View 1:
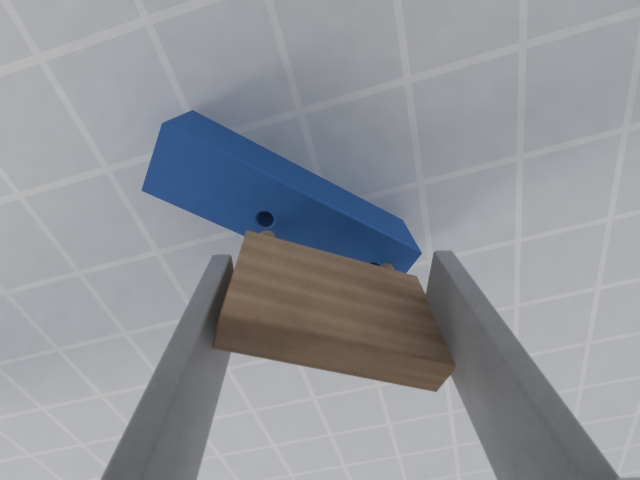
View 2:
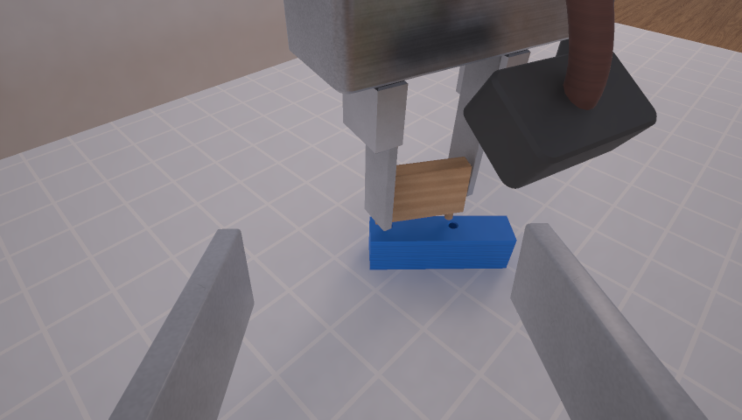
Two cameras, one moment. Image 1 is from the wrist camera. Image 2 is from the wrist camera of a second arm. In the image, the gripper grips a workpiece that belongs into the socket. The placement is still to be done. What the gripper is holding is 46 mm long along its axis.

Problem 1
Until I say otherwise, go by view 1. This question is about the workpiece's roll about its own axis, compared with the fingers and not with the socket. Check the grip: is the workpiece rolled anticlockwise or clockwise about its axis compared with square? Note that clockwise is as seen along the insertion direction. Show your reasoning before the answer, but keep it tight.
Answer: Across its leading end, its midline runs from (259, 234) to (392, 270)
Square in the fingers, that would run from (257, 255) to (398, 251)
So it's rolled about 19° clockwise
Final answer: clockwise

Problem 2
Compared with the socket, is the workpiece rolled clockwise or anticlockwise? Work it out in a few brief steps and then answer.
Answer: Across its leading end, its midline runs from (259, 234) to (392, 270)
Matched to the socket, that would run from (263, 224) to (386, 278)
So it's rolled about 10° anticlockwise
Final answer: anticlockwise

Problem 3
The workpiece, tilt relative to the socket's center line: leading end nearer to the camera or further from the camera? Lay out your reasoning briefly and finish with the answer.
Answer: If it were straight, the workpiece would be seen about 31° from end-on
It's seen about 33° from end-on
Its rear end leans 33 - 31 = 2° further from the camera, so its leading end points nearer to the camera
Final answer: nearer

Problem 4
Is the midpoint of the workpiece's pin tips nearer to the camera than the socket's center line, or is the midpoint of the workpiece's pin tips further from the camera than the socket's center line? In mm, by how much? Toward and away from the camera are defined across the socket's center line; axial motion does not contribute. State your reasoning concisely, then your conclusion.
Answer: View 1: leading end at (328, 253), socket at (321, 246)
View 2: leading end at (416, 222), socket at (420, 225)
Let g be the gap along the axis, d the offset away from view 1's camera, and s the offset to the right in view 1
s ≈ 2.3 mm
In view 1 it looks 2.7 mm out along the axis: 0.5 g + 0.87 d - 0.02 s = 2.7
In view 2 it looks 1.6 mm out along the axis: 0.72 g + 0.48 d - 0.5 s = 1.6
Solving: g = 2.8 mm, d = 1.6 mm
Final answer: further, 1.6 mm
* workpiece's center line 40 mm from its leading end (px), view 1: (338, 337)
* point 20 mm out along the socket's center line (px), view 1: (323, 277)
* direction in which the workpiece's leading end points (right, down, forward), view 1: [-0.04, -0.51, 0.86]
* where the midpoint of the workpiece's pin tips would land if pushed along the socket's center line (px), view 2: (416, 225)
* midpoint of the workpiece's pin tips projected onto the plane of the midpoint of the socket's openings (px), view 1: (328, 249)

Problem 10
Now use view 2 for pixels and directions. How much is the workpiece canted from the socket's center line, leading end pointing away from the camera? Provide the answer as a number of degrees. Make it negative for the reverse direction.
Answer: -1
